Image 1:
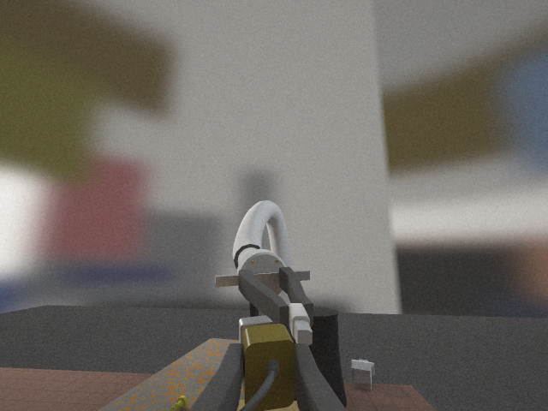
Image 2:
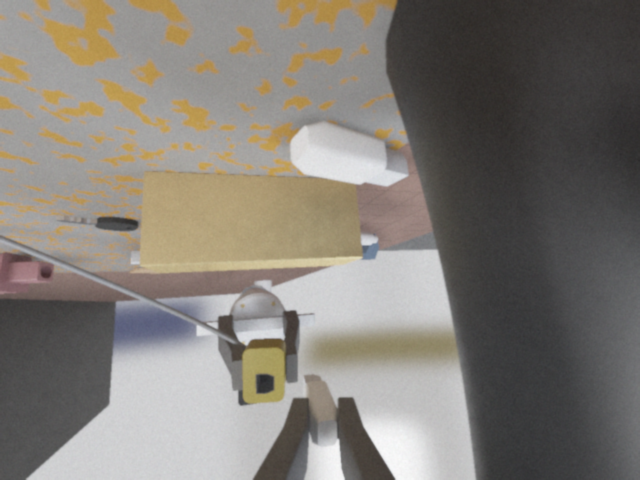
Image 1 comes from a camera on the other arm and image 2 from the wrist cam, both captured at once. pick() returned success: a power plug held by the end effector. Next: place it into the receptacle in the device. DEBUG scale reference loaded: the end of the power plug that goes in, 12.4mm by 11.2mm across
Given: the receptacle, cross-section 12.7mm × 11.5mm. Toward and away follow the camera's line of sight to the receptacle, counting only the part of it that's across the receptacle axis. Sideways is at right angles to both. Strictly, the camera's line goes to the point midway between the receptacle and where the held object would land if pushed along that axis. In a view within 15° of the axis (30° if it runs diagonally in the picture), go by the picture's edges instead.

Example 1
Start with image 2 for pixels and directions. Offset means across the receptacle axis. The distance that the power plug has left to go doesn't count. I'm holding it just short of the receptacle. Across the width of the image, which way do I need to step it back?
To the left.
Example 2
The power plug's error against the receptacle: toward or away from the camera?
Toward
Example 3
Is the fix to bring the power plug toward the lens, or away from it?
Away from the lens, 10.6 mm.
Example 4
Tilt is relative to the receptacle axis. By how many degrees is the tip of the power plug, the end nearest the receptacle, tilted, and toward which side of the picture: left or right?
6° to the left
